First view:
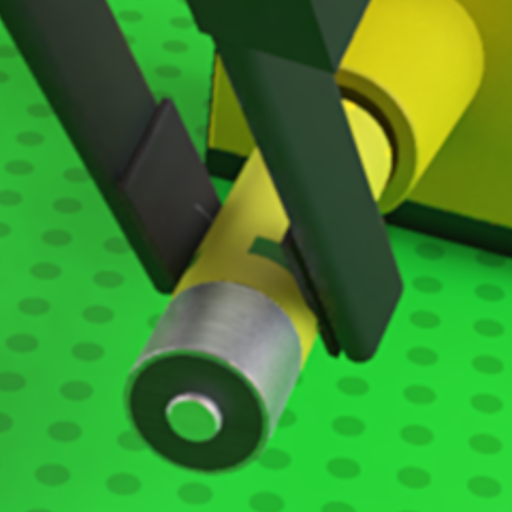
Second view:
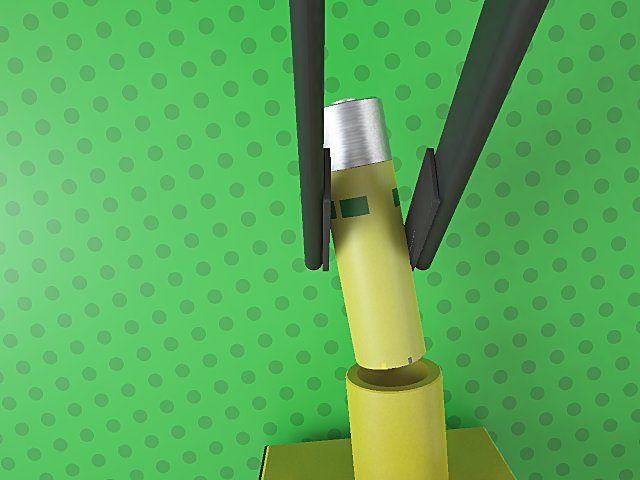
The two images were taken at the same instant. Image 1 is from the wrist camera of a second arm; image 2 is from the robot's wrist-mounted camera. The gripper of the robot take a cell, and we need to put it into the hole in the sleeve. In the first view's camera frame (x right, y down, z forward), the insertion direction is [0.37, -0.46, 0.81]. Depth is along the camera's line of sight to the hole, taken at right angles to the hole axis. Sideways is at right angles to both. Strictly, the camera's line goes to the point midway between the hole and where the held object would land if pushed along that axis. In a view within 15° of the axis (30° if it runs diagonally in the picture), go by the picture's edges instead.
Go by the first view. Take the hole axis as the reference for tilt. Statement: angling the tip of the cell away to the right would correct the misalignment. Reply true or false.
true
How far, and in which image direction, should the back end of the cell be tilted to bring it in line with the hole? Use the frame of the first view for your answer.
5° to the left
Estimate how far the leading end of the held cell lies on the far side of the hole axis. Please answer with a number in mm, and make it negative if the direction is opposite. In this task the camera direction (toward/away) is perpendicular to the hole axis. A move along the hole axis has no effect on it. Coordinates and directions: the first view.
-1
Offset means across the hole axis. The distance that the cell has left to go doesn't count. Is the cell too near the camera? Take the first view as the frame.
Yes
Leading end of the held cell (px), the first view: (327, 152)
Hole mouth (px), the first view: (335, 143)
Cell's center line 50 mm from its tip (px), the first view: (230, 344)
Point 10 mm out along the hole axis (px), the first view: (311, 175)
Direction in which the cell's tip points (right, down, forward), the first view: [0.27, -0.48, 0.83]
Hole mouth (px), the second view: (393, 371)
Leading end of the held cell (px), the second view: (390, 355)
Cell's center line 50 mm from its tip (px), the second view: (355, 166)
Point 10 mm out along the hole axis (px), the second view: (390, 335)
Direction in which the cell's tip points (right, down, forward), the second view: [0.19, 0.97, 0.14]
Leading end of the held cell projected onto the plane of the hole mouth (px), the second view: (392, 373)
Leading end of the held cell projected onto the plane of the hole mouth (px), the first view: (338, 137)
